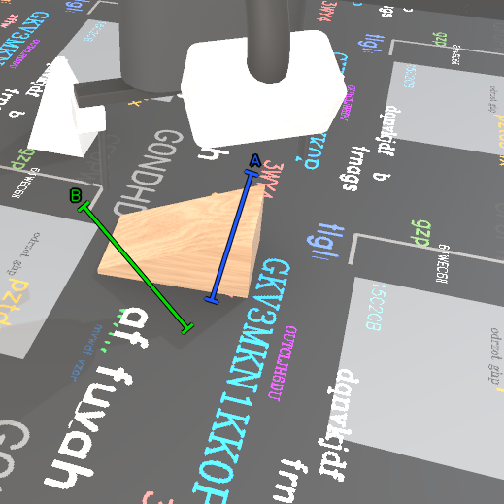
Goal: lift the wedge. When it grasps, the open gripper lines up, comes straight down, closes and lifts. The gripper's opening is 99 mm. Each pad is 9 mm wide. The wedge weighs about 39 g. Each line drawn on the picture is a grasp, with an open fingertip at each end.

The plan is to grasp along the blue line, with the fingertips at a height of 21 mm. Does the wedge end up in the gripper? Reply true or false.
true
